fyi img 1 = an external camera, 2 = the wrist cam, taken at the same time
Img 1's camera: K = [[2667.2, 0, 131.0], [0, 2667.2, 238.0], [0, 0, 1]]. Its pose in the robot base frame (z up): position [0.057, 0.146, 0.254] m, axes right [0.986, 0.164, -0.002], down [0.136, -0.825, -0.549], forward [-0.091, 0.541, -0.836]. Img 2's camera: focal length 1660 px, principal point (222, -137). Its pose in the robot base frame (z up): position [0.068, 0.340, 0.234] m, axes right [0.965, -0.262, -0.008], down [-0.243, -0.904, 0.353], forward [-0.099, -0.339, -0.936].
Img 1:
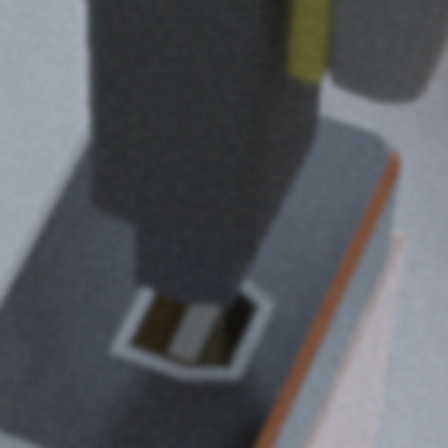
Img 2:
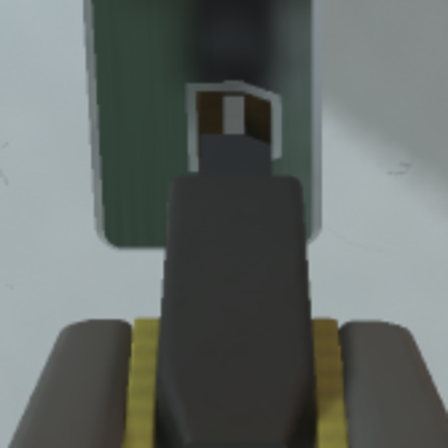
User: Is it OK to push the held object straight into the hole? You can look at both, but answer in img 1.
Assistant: Yes. It's lined up and straight, so guide it straight in.
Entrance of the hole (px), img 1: (197, 319)
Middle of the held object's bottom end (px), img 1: (201, 262)
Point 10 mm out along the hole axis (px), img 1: (199, 249)
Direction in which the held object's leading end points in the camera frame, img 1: [0.00, 0.55, 0.84]
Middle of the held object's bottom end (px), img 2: (235, 167)
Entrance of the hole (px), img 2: (234, 126)
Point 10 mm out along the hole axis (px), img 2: (234, 176)
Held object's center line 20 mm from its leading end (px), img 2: (235, 281)
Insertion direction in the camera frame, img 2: [0.01, -0.35, 0.94]
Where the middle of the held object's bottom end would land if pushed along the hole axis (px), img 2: (235, 126)
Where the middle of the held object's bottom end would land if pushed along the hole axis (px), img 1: (198, 320)
